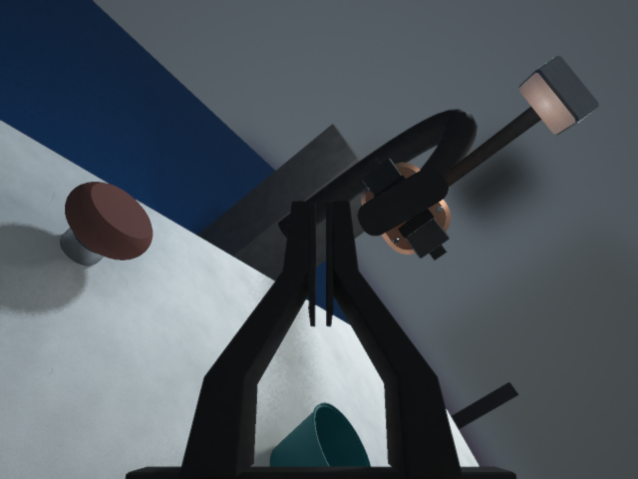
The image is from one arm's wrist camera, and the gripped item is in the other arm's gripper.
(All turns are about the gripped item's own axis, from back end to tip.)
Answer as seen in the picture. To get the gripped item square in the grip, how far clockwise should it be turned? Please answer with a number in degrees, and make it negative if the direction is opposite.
-6

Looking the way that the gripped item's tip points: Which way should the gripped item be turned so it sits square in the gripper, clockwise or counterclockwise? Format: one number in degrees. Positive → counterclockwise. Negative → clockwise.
-6
